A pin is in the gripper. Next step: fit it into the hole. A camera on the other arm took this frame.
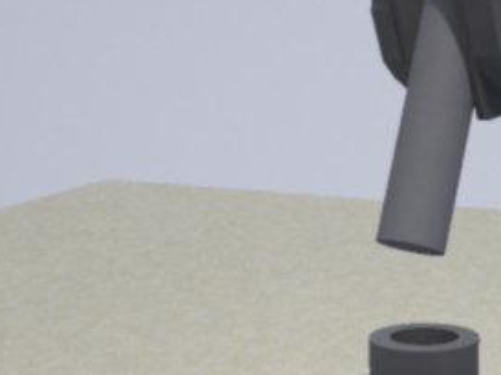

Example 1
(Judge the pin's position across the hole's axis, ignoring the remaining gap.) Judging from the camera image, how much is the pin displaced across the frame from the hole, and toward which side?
1.6 mm toward the left
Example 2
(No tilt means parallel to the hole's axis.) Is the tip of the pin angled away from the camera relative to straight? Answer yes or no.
no
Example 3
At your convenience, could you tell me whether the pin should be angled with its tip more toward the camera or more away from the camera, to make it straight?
Away
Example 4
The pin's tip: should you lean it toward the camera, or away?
away
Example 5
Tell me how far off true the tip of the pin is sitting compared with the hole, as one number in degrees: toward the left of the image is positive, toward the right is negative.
11°
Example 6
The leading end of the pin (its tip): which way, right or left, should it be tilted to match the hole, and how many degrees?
Right, 11°
